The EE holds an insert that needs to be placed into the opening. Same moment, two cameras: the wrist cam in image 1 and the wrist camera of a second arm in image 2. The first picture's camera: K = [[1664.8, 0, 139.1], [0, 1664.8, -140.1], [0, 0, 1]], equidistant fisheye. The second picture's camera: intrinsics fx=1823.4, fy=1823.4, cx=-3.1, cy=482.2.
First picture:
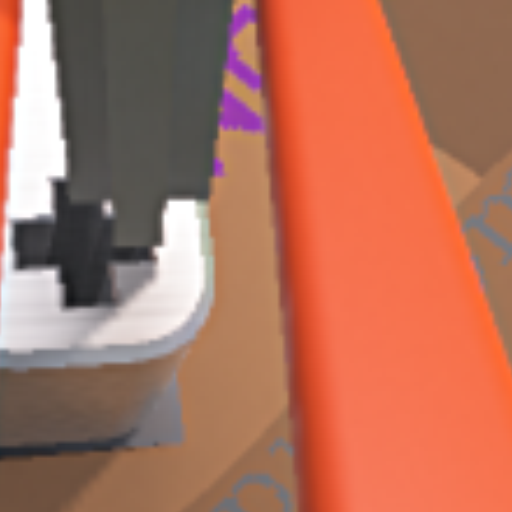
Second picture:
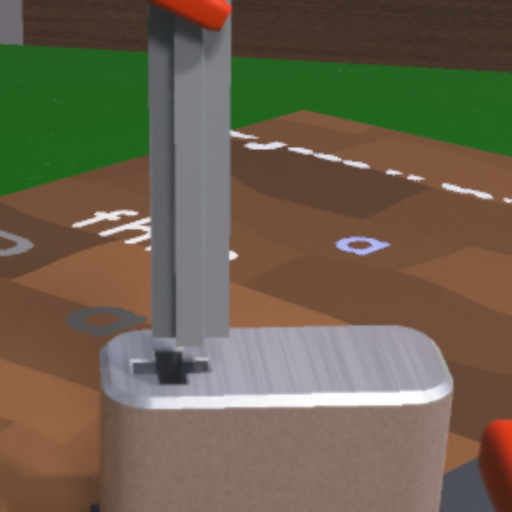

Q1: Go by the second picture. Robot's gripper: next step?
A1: Tilt the insert's back end 7° towards the camera, pivoting on its leading end. Twist it 6° counterclockwise, as seen from its back end. Shift the insert 3.4 mm left and 4.8 mm away from the camera. Then slide it straight in.
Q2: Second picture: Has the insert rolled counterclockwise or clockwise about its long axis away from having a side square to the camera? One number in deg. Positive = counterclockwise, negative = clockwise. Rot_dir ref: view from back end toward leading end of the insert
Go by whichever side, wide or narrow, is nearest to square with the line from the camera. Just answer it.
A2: -1
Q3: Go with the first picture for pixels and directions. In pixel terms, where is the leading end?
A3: (139, 179)
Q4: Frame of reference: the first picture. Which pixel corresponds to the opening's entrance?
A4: (82, 240)
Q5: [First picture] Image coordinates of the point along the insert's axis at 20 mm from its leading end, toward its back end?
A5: (139, 104)
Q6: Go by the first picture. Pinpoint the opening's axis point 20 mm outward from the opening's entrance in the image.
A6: (101, 169)
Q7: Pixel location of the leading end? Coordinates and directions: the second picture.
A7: (190, 333)
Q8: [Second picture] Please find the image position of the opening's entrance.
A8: (170, 365)
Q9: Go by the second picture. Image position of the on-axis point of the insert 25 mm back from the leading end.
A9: (190, 195)
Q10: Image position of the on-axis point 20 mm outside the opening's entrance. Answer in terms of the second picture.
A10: (173, 265)
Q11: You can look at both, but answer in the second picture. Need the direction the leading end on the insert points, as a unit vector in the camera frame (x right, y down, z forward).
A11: [0.05, 0.91, 0.41]
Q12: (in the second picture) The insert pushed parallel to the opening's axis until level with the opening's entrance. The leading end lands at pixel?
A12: (189, 378)
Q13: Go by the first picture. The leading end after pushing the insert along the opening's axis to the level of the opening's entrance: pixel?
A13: (129, 210)
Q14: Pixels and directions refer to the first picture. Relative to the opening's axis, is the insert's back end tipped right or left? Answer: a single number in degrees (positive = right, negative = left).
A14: -6
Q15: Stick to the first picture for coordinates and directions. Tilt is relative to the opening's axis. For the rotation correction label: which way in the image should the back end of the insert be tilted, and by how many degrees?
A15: Right, 6°
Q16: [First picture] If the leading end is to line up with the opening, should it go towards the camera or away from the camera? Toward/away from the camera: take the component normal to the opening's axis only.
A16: towards
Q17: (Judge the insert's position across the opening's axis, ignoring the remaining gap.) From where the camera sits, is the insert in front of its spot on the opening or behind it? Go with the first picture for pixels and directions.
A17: behind
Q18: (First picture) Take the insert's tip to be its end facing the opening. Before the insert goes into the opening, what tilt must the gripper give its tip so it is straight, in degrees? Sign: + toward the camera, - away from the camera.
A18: +4°
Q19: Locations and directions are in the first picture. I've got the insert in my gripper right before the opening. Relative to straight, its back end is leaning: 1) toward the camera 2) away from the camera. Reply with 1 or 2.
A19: 1
